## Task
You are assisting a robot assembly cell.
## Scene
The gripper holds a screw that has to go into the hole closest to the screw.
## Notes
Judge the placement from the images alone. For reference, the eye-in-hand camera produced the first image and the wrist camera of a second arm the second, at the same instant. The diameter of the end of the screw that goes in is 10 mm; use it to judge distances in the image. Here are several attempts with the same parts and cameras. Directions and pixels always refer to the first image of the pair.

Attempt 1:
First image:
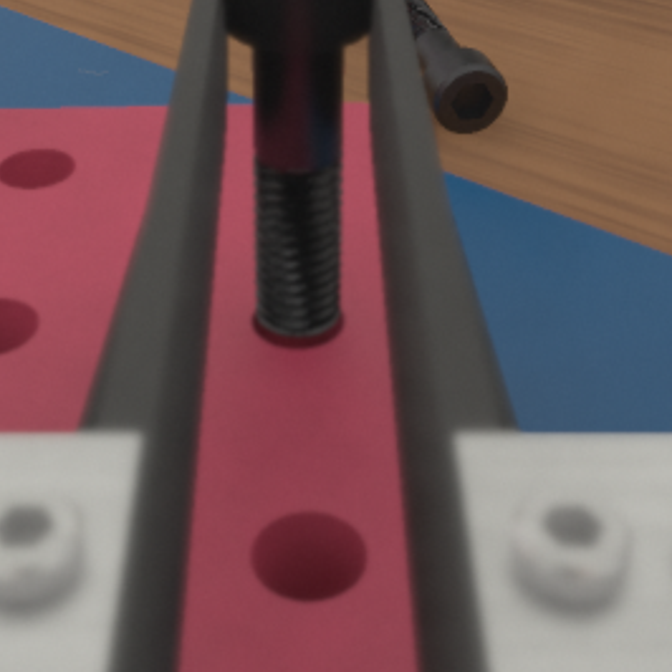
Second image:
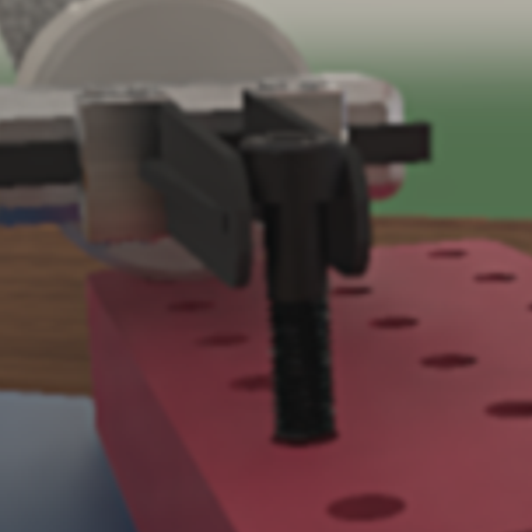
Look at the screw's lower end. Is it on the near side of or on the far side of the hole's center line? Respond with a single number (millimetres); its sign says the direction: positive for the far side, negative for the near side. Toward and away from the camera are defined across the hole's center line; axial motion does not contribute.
0.0
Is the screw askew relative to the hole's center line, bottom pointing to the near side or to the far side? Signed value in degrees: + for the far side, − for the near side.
0
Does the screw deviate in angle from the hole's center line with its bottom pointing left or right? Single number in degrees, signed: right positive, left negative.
0
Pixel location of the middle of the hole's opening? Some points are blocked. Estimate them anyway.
(298, 319)
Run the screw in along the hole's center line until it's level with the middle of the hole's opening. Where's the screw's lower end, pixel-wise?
(298, 319)
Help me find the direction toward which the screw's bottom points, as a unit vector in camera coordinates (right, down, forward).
[0.00, 0.91, 0.42]

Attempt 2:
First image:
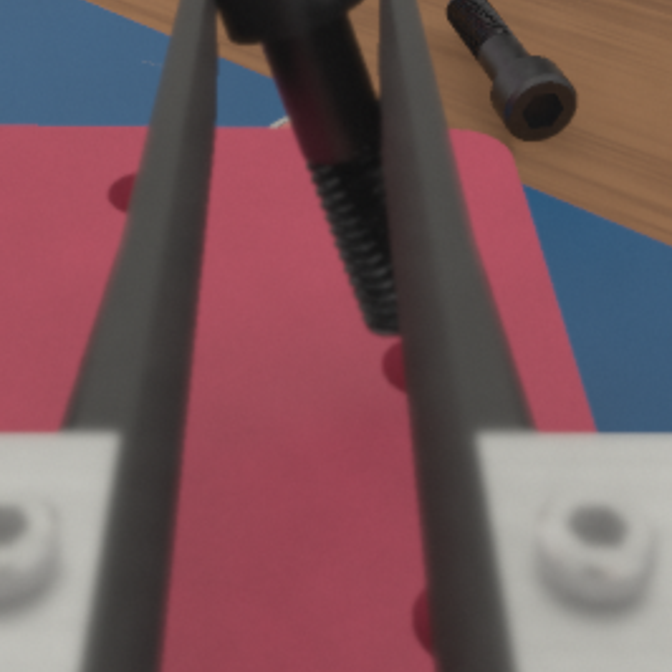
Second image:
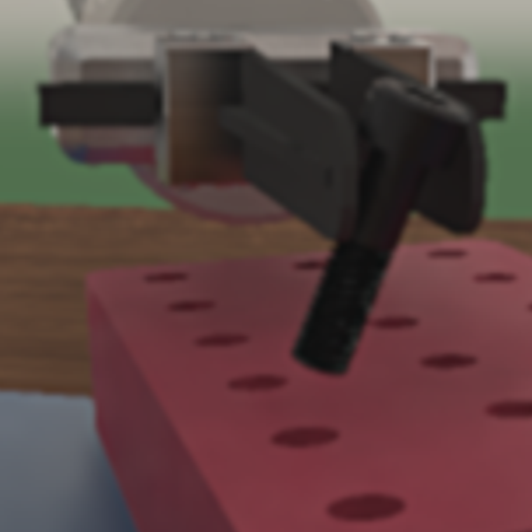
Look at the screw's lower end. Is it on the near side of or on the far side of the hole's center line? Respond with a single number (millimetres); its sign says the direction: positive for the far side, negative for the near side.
-3.8
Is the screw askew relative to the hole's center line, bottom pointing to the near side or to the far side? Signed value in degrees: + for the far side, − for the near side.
-8
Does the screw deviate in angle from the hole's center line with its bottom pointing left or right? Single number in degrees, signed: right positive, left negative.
+22
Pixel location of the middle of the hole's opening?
(427, 367)
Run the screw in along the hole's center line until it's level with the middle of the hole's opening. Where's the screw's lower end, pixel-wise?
(401, 387)
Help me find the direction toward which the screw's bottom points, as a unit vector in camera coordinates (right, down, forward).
[0.33, 0.90, 0.27]

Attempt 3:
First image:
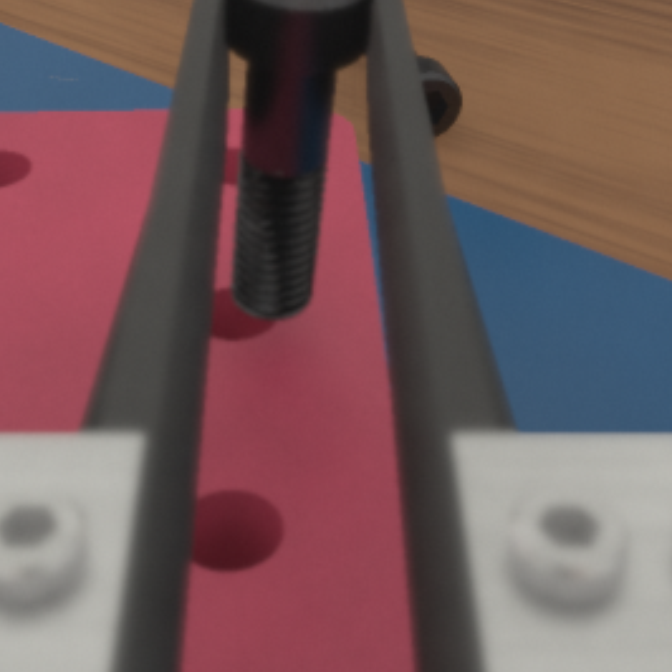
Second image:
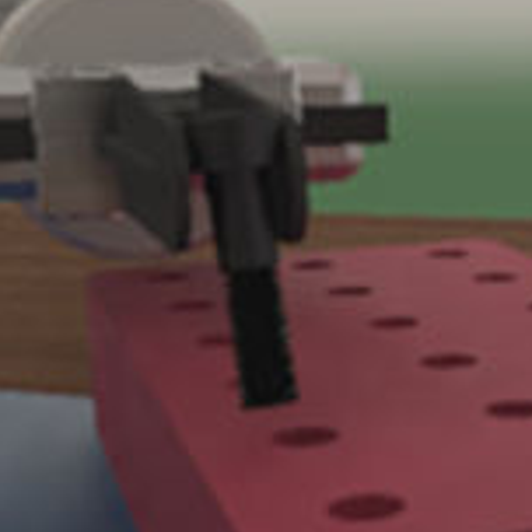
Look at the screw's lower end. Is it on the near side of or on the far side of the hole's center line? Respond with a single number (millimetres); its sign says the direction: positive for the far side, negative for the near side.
-3.1
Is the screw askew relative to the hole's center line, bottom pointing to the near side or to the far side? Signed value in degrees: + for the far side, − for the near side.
+8
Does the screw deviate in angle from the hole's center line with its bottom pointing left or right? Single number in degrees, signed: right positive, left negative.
-4
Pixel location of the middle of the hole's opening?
(234, 312)
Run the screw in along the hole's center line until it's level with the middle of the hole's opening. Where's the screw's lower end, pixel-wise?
(271, 328)
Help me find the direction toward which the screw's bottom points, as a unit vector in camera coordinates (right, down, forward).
[-0.08, 0.84, 0.54]

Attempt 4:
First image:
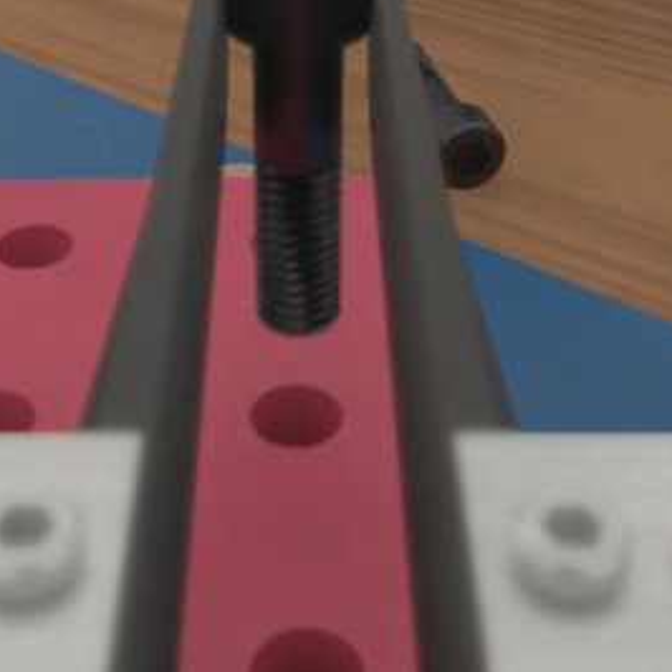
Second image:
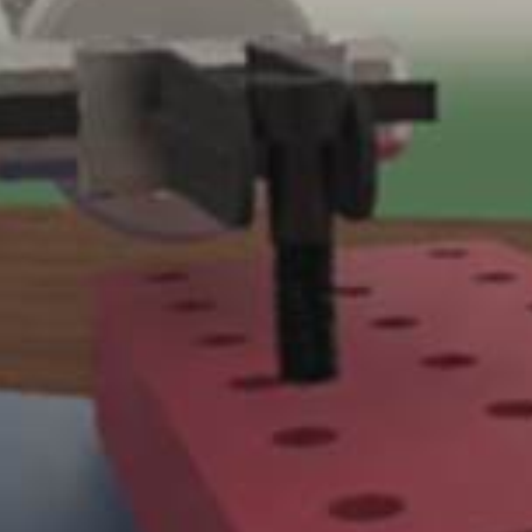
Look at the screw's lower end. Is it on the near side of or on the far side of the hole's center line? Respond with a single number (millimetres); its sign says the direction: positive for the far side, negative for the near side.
+5.0
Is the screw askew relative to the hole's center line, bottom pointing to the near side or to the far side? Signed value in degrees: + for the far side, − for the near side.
0
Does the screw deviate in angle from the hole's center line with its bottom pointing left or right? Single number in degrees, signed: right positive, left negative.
0
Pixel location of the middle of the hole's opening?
(296, 415)
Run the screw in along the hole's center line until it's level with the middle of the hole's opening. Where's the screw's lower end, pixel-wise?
(298, 386)
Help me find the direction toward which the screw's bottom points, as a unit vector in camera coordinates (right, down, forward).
[0.00, 0.91, 0.42]

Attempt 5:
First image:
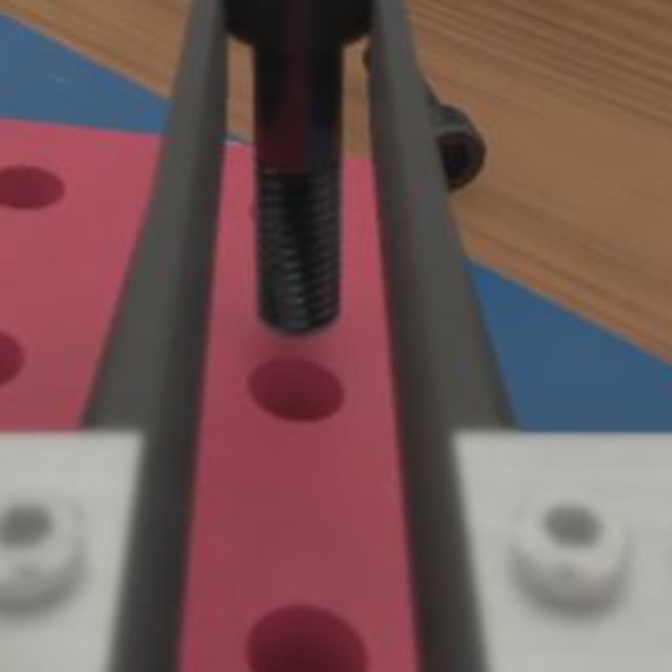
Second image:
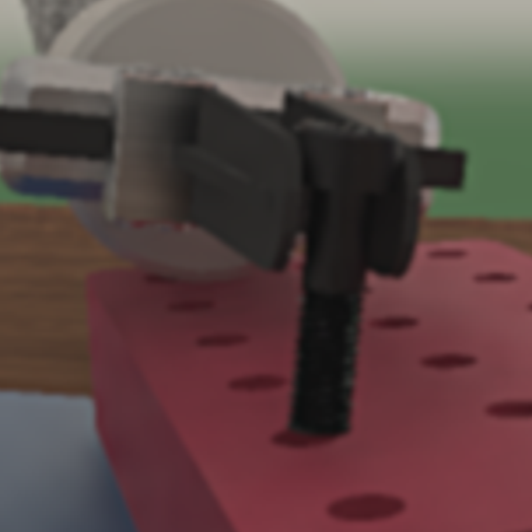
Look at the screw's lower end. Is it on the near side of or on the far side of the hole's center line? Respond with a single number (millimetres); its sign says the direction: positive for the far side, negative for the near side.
+8.8
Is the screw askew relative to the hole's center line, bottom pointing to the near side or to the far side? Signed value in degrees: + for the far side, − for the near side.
+1
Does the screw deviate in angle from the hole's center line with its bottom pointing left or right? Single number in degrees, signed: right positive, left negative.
+8
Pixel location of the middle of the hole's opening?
(296, 388)
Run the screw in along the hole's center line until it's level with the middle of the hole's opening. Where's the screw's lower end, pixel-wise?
(293, 338)
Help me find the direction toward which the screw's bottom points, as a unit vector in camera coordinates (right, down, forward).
[0.00, 0.91, 0.42]

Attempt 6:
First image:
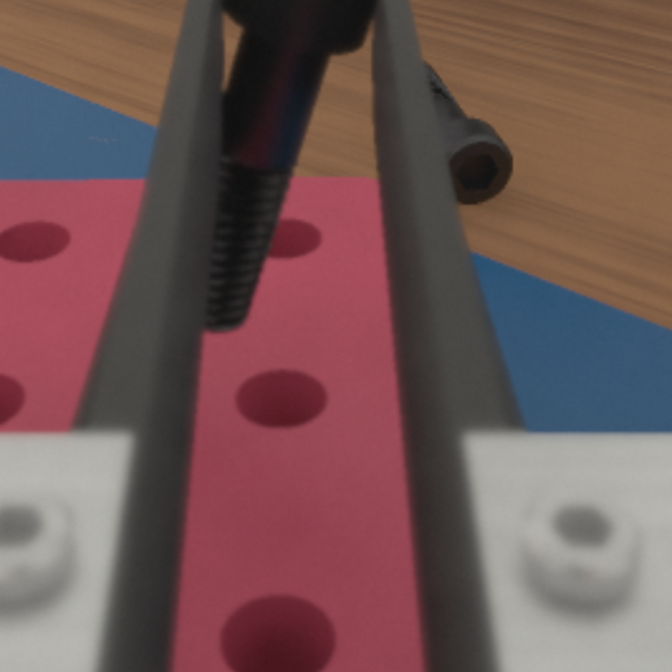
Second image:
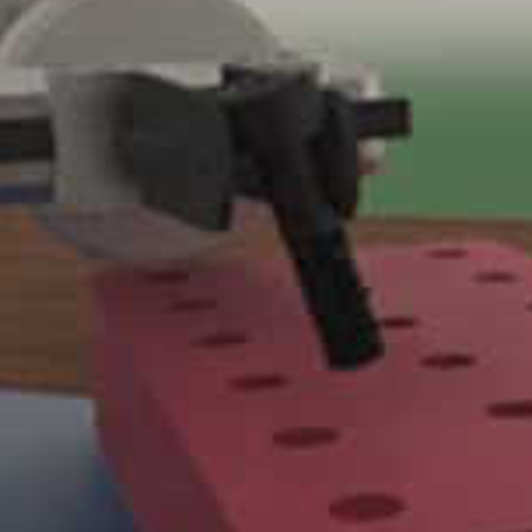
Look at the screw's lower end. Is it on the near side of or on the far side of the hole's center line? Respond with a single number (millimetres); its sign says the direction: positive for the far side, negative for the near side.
+1.7
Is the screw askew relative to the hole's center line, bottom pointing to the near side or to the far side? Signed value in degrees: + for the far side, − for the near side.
+1
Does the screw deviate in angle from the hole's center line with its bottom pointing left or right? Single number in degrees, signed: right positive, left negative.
-16
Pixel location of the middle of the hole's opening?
(281, 398)
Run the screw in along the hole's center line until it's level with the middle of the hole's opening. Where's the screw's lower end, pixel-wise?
(210, 392)
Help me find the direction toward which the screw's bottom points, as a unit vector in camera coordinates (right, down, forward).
[-0.27, 0.89, 0.37]
